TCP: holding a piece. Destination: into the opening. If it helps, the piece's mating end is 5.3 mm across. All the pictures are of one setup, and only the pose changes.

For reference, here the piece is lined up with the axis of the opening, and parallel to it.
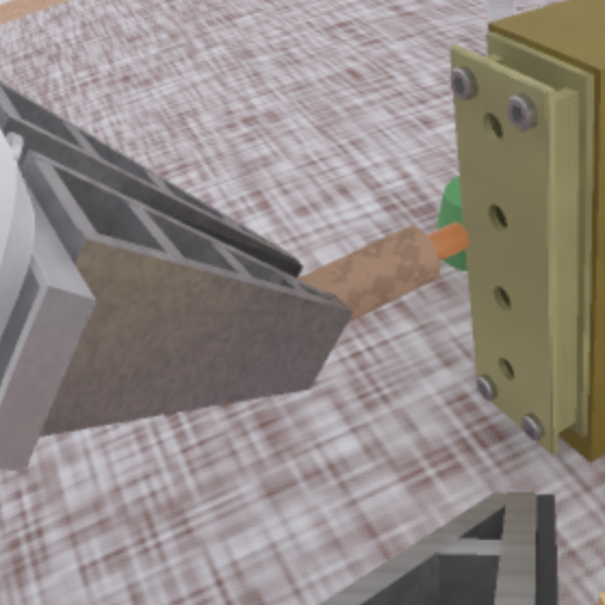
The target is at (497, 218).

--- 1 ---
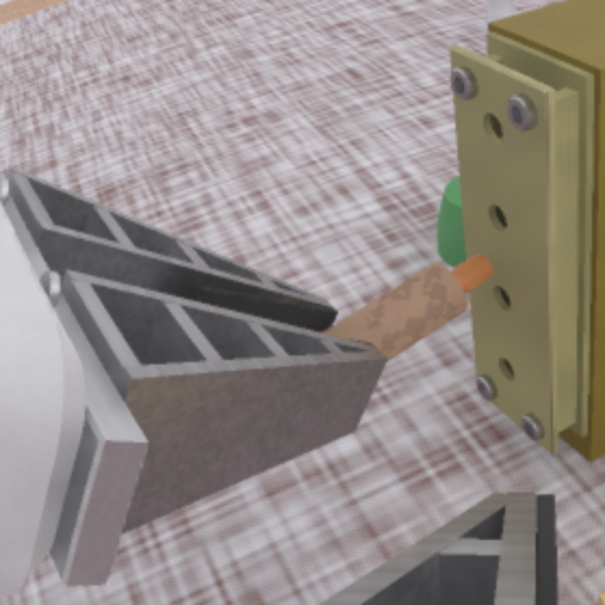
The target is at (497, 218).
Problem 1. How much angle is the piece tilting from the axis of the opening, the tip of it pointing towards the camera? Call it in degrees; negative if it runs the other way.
+3.8

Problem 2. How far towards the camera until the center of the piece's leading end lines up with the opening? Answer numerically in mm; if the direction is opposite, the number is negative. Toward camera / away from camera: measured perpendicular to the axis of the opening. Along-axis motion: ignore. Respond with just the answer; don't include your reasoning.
+6

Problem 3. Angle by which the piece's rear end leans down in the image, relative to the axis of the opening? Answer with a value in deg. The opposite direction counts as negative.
+5.3

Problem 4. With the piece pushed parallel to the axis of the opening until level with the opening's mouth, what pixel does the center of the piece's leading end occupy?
(499, 258)

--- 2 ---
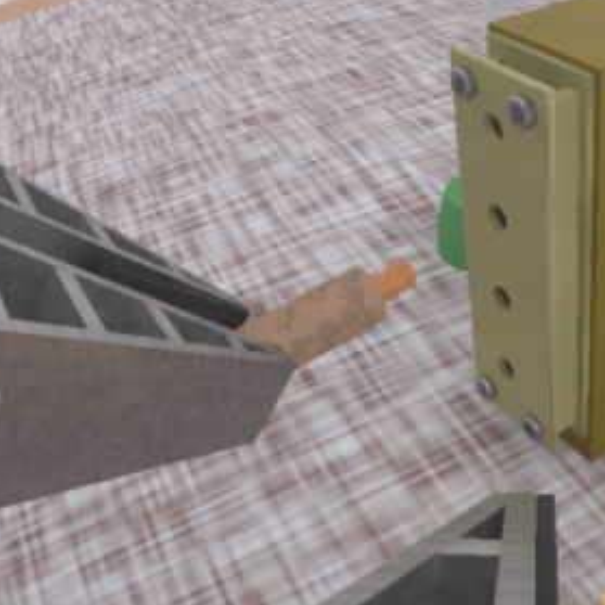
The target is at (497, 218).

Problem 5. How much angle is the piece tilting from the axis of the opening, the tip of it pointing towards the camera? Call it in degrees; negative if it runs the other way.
-1.0

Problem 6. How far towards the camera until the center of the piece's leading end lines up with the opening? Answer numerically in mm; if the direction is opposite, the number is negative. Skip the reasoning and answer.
+1

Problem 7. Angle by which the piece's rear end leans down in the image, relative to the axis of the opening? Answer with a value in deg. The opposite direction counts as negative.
+1.8

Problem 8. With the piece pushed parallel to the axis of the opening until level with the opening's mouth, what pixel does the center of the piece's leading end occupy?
(499, 229)

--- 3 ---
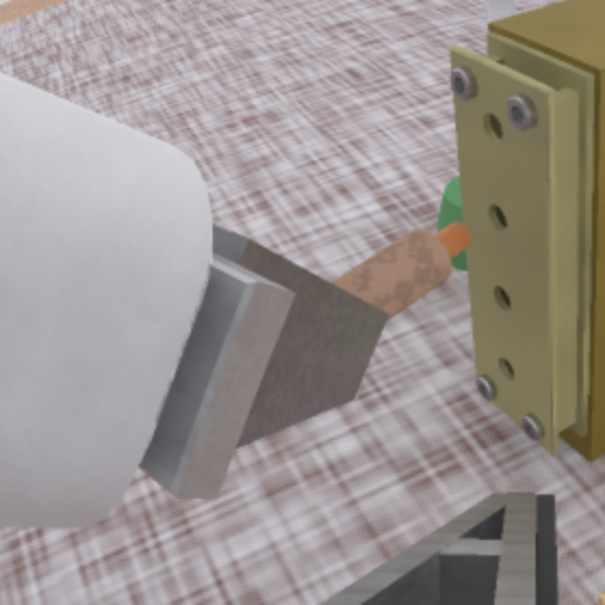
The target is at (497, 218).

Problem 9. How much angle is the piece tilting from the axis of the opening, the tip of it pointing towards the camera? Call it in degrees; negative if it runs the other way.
-9.2

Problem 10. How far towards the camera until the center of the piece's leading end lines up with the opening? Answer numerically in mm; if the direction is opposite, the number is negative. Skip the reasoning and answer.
+1

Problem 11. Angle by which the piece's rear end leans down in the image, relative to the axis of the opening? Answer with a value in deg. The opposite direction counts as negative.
+6.7

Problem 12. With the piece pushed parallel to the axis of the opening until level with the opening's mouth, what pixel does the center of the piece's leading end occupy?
(494, 219)

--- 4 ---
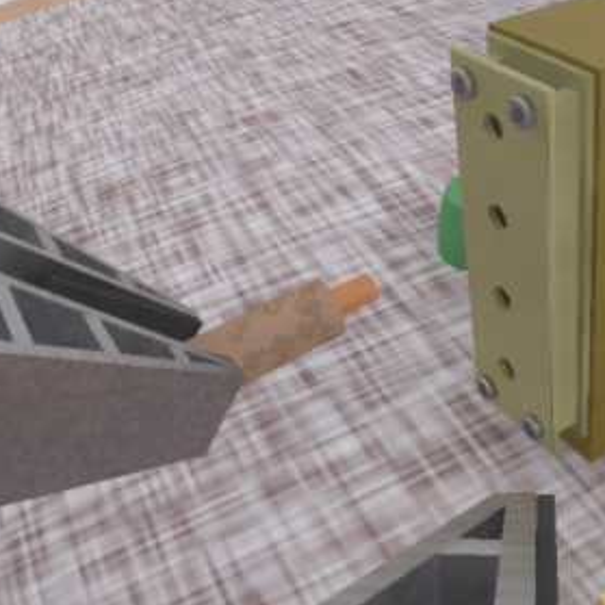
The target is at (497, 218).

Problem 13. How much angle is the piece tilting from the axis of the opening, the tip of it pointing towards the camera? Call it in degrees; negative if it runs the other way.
0.0

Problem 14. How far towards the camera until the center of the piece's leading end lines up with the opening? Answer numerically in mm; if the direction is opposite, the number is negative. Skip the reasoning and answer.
-1

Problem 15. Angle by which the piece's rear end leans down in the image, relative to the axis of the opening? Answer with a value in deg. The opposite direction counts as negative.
0.0

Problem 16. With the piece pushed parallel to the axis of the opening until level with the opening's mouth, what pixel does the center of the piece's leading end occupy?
(501, 223)

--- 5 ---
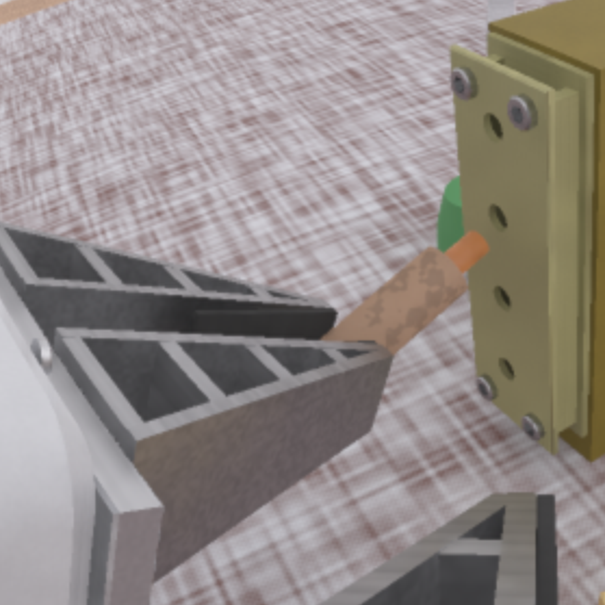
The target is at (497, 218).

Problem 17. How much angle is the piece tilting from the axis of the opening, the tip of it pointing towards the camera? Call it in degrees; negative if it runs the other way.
+6.6

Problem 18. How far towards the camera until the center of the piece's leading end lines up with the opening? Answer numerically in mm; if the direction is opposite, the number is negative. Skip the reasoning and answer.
+2

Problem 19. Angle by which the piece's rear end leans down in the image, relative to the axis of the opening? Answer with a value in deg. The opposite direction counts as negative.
+14.3

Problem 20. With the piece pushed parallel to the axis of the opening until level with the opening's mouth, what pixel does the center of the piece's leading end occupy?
(497, 232)

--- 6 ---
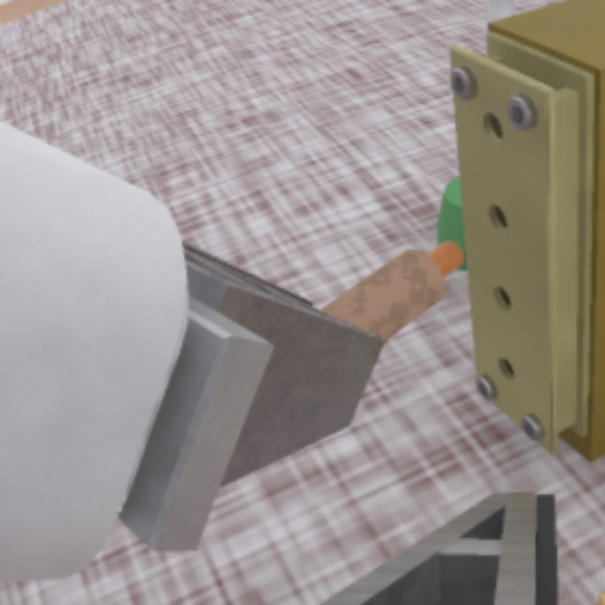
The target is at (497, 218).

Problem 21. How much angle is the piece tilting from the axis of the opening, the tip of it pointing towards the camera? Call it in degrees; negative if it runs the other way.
-11.2

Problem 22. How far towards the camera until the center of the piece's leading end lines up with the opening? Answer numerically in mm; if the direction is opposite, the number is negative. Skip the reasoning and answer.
+2

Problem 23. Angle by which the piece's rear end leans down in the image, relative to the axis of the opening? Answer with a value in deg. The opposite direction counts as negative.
+8.0

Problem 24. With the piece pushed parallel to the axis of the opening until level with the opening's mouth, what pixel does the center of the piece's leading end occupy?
(498, 231)

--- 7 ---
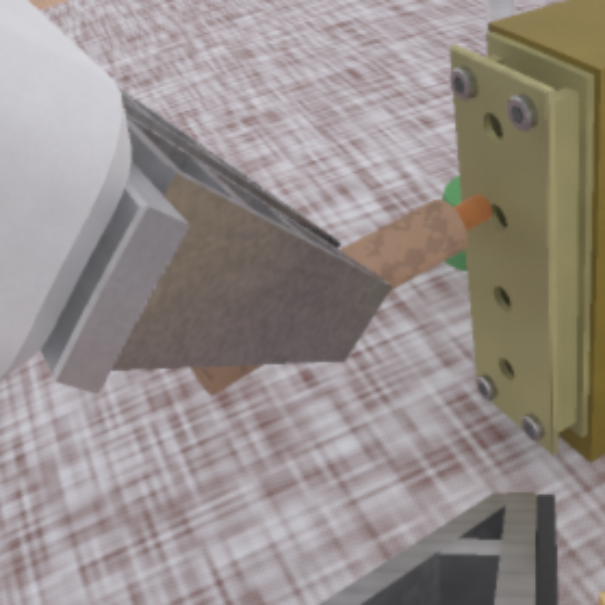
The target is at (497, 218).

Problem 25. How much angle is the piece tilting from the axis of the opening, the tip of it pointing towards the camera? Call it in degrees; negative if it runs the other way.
-0.5

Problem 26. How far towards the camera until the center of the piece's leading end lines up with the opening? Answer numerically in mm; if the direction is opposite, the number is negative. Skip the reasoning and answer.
+2

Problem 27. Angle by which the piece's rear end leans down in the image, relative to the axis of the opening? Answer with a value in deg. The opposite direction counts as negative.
+3.3

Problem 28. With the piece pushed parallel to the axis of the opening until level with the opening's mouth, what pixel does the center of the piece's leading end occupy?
(485, 205)
